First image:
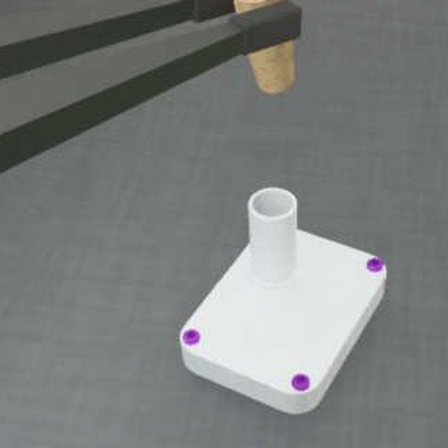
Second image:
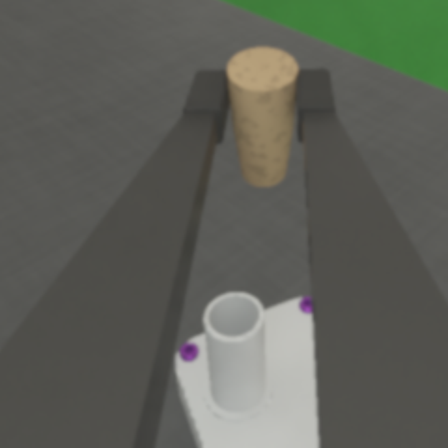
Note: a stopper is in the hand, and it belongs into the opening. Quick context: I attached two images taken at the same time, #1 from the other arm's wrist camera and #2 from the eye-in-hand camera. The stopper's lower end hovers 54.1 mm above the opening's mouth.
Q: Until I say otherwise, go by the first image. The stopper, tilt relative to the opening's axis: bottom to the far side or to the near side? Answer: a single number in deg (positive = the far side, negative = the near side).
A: 7

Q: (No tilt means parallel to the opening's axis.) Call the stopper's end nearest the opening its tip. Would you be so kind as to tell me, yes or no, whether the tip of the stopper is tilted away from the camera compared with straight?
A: Yes

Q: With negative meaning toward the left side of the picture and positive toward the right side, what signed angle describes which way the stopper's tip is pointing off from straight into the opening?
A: +8°

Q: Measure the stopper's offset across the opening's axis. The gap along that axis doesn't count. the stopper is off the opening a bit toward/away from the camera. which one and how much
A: toward, 11 mm

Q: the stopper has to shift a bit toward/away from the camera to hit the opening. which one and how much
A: away, 11 mm

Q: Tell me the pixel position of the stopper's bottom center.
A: (276, 80)

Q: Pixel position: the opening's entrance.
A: (272, 203)

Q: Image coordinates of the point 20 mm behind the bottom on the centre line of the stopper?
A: (264, 19)

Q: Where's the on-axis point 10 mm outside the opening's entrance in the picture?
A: (272, 180)

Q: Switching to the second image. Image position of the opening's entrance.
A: (234, 315)

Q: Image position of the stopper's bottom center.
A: (263, 169)

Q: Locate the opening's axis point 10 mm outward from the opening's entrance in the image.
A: (232, 289)

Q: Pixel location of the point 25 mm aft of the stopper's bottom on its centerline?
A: (262, 87)

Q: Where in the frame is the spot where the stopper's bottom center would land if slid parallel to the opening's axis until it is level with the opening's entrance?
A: (267, 330)

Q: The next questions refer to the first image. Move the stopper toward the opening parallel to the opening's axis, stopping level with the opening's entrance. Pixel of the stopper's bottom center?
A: (277, 224)

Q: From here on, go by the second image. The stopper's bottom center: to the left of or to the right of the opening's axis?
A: right

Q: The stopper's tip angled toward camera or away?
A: away

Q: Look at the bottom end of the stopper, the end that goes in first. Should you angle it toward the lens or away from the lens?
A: toward
